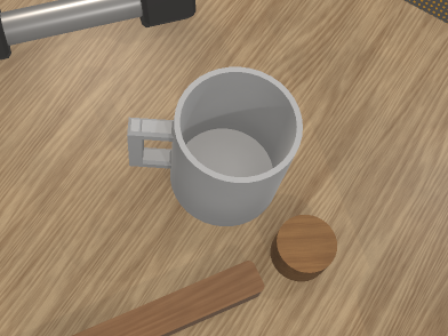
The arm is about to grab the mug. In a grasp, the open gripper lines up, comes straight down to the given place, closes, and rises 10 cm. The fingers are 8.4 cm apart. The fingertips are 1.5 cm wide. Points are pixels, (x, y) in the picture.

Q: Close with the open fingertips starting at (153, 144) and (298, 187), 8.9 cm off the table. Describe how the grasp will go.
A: The fingers miss it, and close on air.
